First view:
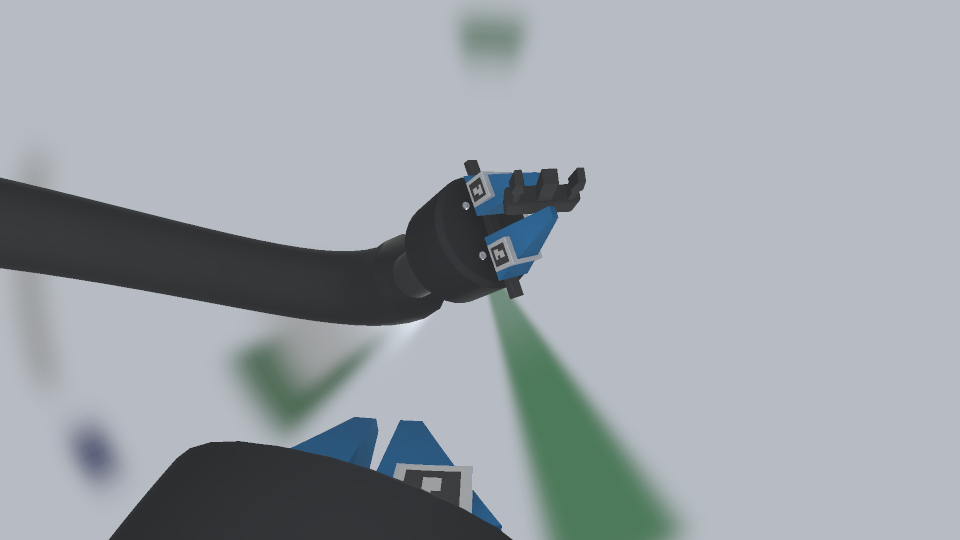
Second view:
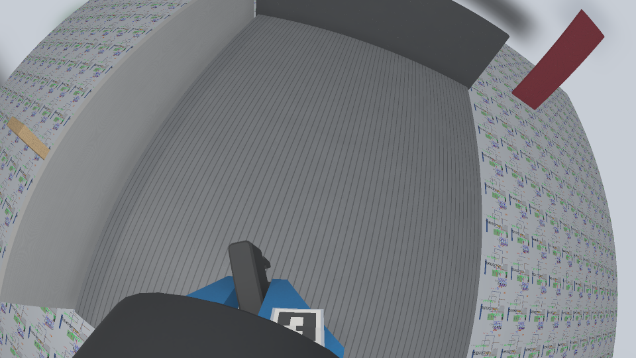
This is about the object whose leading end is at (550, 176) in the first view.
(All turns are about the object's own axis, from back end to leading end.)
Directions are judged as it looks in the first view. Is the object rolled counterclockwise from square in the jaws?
no
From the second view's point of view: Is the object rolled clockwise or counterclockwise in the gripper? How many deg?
counterclockwise, 14.5 degrees
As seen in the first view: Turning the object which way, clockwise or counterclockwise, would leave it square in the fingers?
counterclockwise
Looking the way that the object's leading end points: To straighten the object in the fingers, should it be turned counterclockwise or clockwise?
clockwise
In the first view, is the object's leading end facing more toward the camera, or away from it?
toward
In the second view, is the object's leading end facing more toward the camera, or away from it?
away
